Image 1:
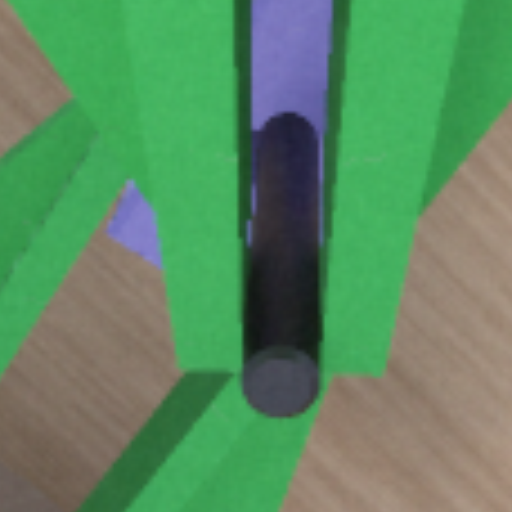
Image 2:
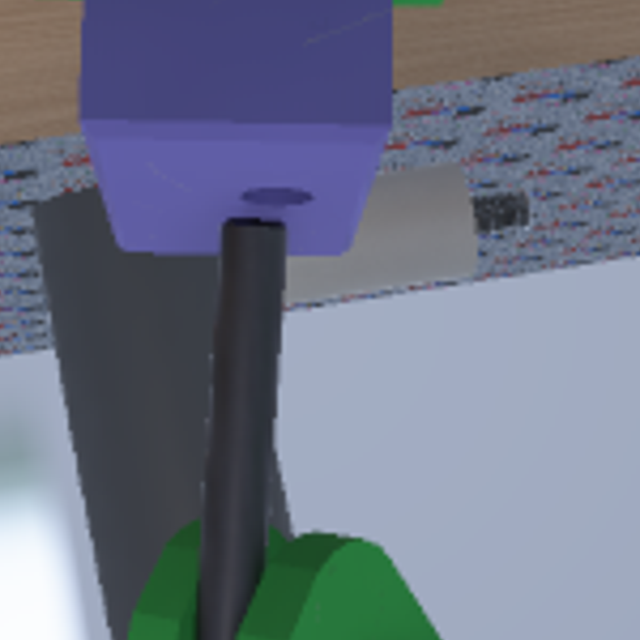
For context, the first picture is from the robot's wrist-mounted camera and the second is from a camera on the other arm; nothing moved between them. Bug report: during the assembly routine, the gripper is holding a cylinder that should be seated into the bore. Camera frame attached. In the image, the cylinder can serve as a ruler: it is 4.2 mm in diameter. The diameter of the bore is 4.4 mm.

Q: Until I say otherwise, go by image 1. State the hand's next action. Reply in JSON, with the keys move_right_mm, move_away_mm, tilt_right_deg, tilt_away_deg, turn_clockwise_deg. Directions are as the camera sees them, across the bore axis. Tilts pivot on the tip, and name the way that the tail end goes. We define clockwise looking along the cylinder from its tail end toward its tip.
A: {"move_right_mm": -1.9, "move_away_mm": 2.7, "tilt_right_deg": -6, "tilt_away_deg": 11, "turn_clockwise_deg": 0}
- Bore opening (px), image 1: (252, 158)
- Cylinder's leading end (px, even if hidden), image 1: (288, 140)
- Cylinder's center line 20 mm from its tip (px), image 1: (284, 253)
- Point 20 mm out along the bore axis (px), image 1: (197, 311)
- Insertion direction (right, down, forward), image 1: [0.16, -0.71, 0.69]
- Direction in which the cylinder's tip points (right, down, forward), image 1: [0.01, -0.61, 0.80]
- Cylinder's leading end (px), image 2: (255, 219)
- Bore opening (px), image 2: (276, 197)
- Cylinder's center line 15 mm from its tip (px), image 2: (239, 460)
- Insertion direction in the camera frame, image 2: [0.02, -0.98, 0.19]
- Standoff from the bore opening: 1 mm
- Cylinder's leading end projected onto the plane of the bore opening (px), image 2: (255, 208)
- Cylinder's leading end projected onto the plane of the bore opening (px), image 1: (289, 135)
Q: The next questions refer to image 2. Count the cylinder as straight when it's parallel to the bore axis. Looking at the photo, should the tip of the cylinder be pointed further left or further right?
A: It should be pointed further left.
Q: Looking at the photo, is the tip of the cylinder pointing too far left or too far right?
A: It's pointing too far right.
